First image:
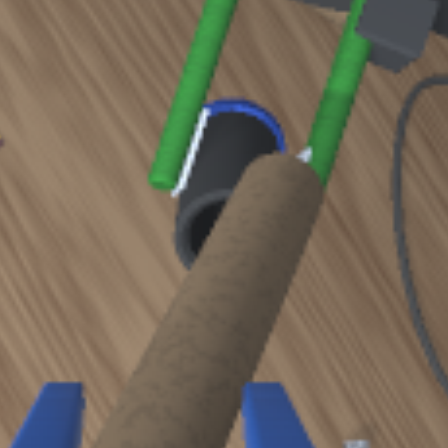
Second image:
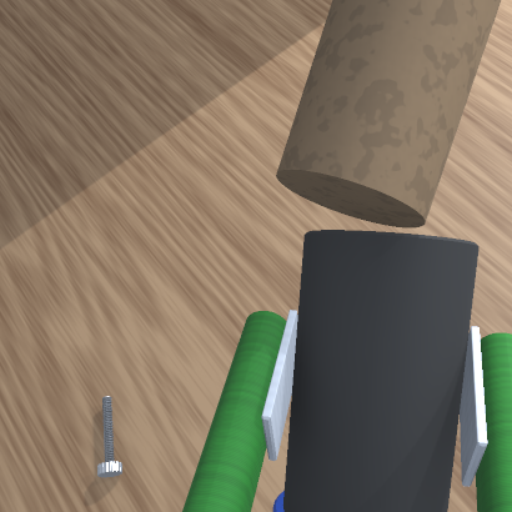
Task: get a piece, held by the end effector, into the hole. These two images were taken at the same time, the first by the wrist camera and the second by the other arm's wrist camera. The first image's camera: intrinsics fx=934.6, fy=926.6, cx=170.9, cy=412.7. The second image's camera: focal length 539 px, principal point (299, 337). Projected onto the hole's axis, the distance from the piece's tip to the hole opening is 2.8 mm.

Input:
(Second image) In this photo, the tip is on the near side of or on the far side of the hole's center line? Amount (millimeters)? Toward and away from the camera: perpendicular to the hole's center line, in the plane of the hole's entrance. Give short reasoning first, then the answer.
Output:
The second image: tip at (349, 200), hole at (389, 238)
The first image: tip at (281, 192), hole at (229, 240)
Let g be the gap along the axis, d the offset away from the second image's camera, and s the offset to the right in the second image
s ≈ -5.5 mm
In the second image it looks 3.9 mm out along the axis: 1.0 g - 0.07 d = 3.9
In the first image it looks -10.1 mm out along the axis: 0.51 g + 0.81 d - 0.29 s = -10.1
Solving: g = 2.8 mm, d = -16.2 mm
So: 16.2 mm to the near side
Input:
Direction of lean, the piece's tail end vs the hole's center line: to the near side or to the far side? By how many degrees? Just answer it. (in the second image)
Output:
5 deg to the far side
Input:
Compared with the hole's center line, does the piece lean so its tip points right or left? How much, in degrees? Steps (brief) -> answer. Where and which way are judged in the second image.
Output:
Tip at (349, 200)
20 mm back along its center line: (406, 29)
If it were straight, that would be at (366, 14)
The difference has a component of 41.6 px right
At about 9.08 px/mm, that's 41.6 / 9.08 = 4.6 mm
Its tail end leans asin(4.6 / 20) = 13° that way, so its tip points left
So: 13 deg left
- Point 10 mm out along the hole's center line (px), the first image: (228, 264)
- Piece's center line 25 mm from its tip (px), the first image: (252, 254)
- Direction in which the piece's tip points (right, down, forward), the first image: [0.31, -0.64, 0.71]
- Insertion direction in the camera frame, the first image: [0.06, -0.66, 0.75]
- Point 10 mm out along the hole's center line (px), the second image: (396, 167)
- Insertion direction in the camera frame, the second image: [-0.08, 0.99, 0.13]
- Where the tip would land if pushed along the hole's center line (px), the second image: (347, 226)
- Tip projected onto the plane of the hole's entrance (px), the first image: (281, 186)
